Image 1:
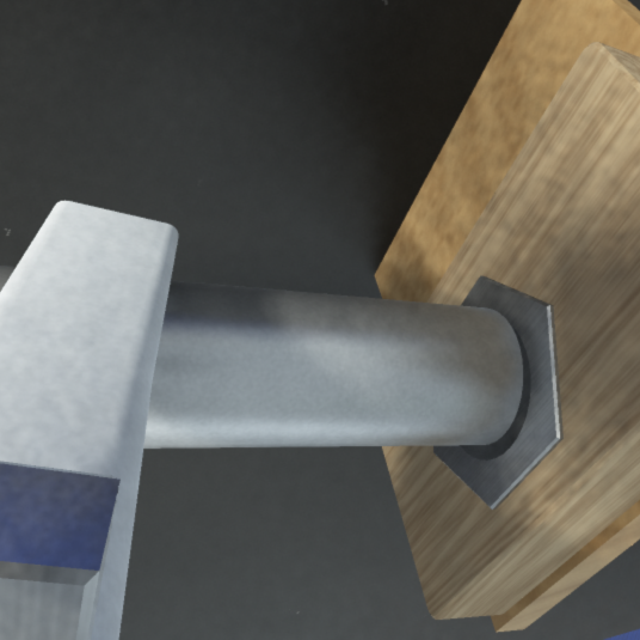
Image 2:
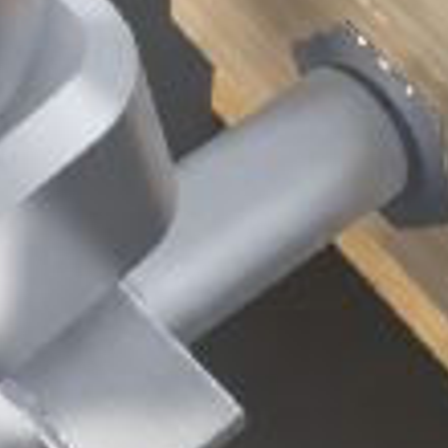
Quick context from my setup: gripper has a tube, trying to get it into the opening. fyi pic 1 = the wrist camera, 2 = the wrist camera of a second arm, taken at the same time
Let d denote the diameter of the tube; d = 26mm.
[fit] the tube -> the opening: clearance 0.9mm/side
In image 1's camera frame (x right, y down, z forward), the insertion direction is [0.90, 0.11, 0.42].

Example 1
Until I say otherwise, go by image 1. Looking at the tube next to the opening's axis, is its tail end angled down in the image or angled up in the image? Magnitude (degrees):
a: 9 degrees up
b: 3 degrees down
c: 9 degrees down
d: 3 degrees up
b

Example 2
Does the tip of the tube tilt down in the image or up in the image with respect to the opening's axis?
up

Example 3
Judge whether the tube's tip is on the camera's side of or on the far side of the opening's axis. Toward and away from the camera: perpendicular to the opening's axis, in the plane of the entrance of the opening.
camera's side

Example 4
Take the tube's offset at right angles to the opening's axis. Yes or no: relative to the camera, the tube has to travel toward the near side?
No
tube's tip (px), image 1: [480, 375]
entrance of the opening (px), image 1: [484, 387]
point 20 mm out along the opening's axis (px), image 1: [393, 379]
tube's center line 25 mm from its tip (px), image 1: [361, 371]
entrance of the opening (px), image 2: [371, 132]
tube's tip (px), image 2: [354, 132]
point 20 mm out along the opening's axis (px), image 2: [282, 192]
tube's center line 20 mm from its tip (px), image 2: [268, 192]
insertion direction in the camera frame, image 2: [0.81, -0.52, 0.27]
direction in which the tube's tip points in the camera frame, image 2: [0.79, -0.54, 0.31]
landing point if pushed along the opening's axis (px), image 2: [362, 126]
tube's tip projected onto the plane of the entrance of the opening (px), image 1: [488, 376]
